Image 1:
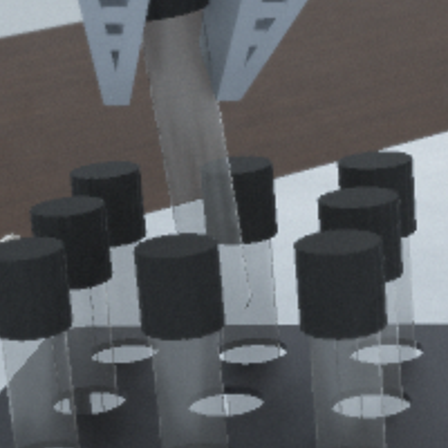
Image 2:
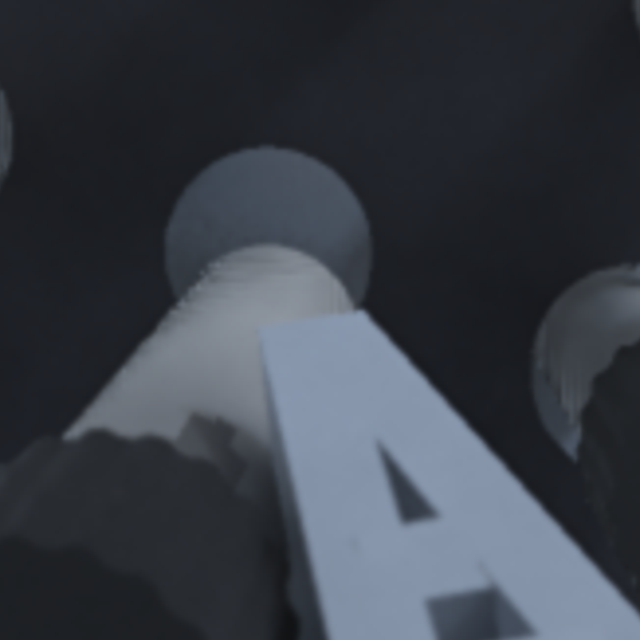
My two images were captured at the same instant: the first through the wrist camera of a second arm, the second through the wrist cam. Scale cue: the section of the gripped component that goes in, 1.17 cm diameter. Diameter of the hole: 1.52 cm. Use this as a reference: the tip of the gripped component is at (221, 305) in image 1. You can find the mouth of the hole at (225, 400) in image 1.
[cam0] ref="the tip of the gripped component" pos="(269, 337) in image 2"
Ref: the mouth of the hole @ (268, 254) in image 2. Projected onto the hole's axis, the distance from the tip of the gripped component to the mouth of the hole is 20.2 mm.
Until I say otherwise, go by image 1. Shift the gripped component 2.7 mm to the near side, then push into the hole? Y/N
No. That move goes the wrong way. Tilt the gripped component's tail end 5 degrees right and 2 degrees to the far side, pivoting on its tip. Shift the gripped component 2.7 mm to the far side. Then guide it straight in.
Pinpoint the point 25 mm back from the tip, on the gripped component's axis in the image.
(199, 180)
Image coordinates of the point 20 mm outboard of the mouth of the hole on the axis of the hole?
(217, 302)
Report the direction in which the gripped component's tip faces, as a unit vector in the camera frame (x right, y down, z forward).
[0.19, 0.93, 0.30]
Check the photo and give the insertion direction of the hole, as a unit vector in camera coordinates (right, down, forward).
[0.11, 0.96, 0.27]
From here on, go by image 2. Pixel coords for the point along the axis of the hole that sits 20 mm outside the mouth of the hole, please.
(260, 292)
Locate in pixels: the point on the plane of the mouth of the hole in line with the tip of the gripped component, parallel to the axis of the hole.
(275, 293)
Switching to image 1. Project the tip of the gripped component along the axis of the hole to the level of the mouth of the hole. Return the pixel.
(230, 405)
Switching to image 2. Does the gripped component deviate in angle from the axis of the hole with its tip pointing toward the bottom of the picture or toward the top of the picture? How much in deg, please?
2 degrees up
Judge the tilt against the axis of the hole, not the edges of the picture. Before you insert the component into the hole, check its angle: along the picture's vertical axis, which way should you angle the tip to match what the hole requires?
Down
